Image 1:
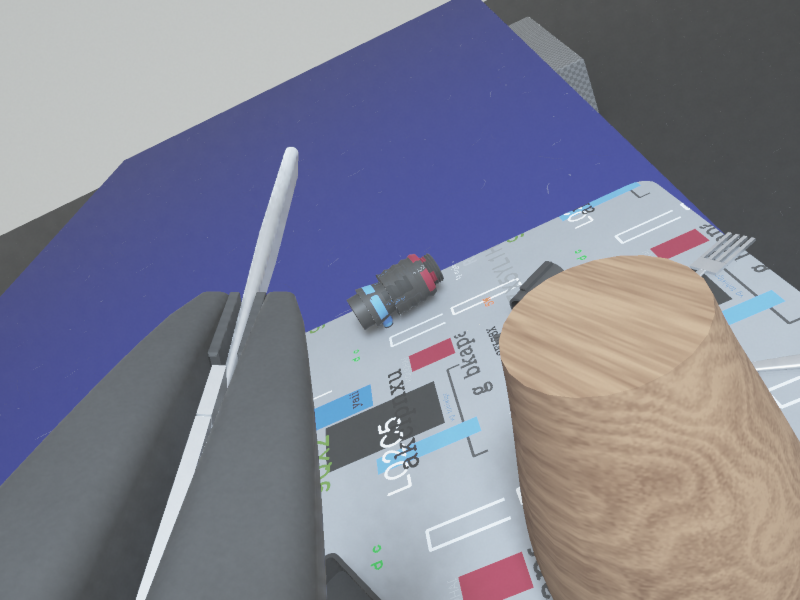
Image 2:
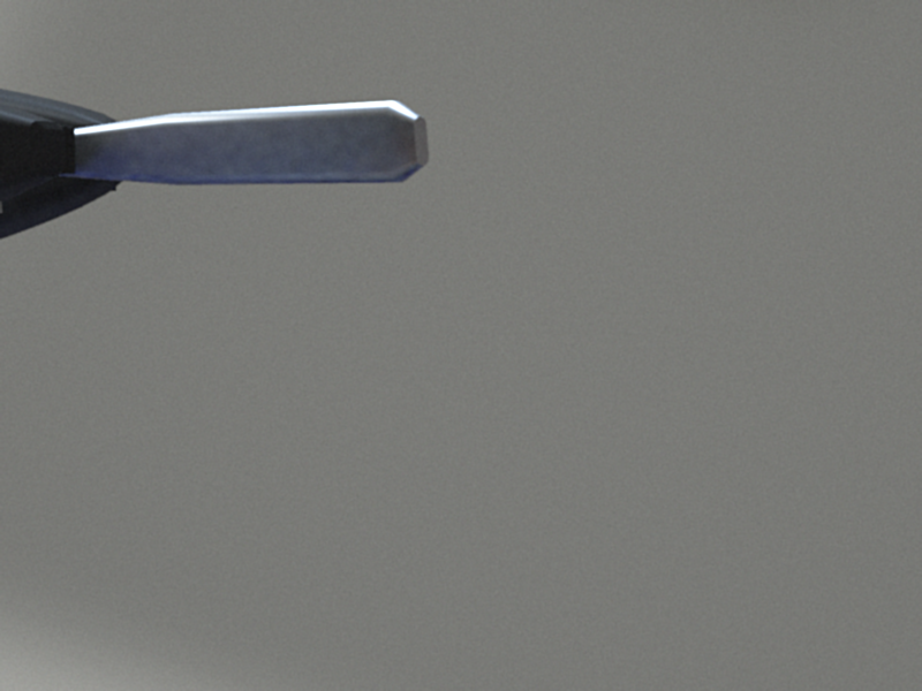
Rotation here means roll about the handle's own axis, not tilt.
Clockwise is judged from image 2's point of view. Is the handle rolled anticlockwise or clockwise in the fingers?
Anticlockwise
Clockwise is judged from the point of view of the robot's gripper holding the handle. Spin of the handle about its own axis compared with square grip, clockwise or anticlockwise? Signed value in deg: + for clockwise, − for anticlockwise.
6.9
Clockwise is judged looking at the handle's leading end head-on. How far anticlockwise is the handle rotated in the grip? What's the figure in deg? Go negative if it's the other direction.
6.9
